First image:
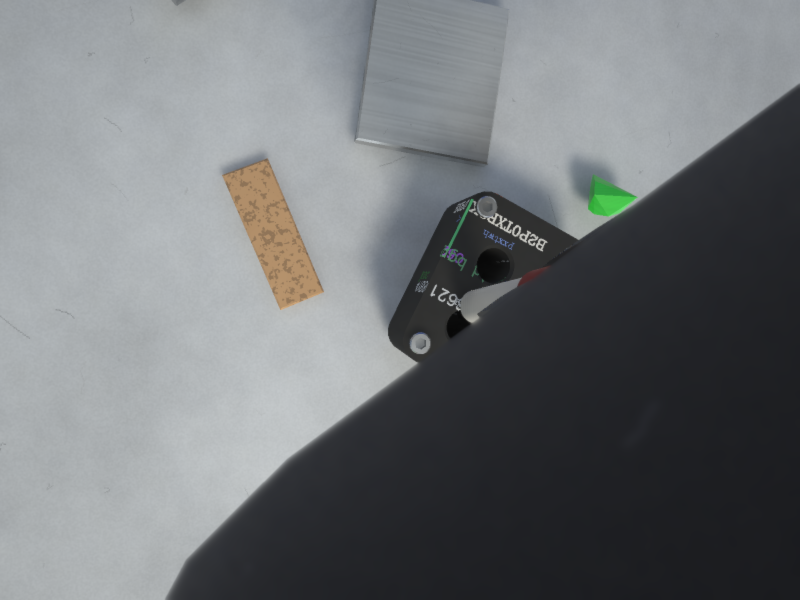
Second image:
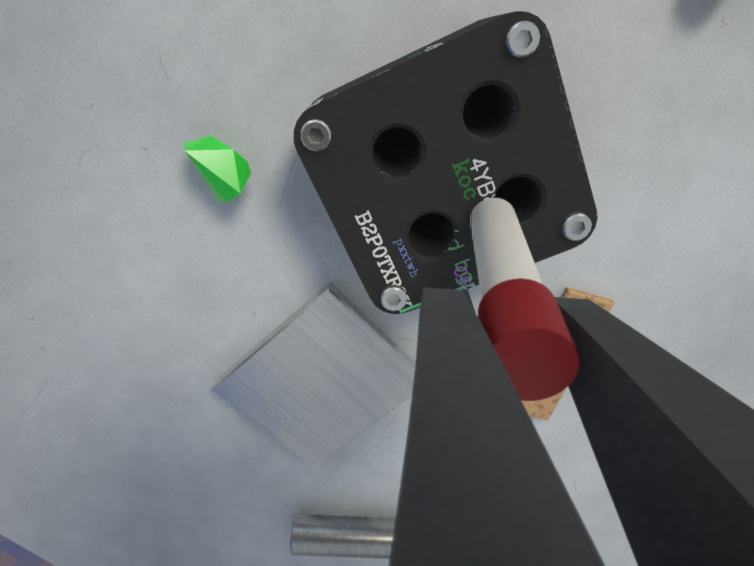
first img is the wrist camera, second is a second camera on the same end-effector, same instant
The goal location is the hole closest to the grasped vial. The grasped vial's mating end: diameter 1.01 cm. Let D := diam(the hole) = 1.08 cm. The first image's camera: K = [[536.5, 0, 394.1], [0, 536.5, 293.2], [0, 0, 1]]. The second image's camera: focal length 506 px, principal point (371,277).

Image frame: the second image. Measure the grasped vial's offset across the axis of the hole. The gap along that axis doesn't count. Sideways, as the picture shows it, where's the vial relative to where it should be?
Too far left

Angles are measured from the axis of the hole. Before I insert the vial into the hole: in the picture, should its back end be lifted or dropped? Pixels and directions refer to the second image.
Lifted

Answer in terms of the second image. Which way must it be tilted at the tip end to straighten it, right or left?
left

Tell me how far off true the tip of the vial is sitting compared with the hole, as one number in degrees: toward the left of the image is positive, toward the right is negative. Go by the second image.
-6°

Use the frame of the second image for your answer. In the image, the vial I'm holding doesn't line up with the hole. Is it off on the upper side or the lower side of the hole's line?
lower

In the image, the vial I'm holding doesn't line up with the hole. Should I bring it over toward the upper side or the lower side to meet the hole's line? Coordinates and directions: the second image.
upper

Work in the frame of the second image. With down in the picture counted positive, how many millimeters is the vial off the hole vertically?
3 mm
